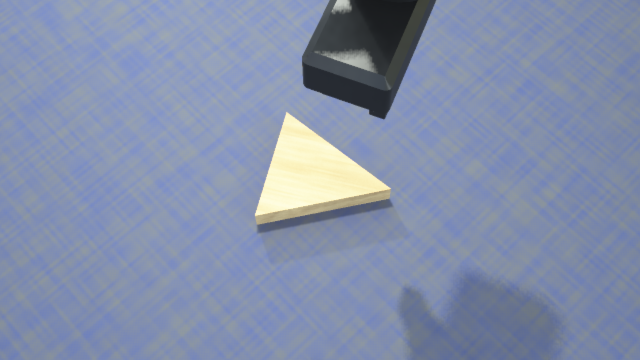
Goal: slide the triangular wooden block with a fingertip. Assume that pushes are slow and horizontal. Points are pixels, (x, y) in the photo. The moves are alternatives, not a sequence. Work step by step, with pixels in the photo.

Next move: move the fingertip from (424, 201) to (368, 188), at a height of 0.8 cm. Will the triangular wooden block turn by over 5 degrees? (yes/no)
Center of mass: (310, 176)
The line of the push goes through the center of mass.
That leaves almost no lever to turn it.
Answer: no

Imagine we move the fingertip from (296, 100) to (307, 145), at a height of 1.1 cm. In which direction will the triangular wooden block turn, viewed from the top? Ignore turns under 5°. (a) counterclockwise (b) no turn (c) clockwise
Center of mass: (310, 176)
Looking along the push, its line passes 0.2 cm left of the center of mass.
The fingertip meets that side 52° from head-on, so it slides along it, and the force ends up right of the center of mass.
That turns it counterclockwise.
Answer: a

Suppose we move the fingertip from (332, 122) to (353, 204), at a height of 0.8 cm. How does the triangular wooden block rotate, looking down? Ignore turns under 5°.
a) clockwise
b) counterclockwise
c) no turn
Center of mass: (310, 176)
Looking along the push, its line passes 2.2 cm left of the center of mass.
Pushing on the left turns it clockwise.
Answer: a
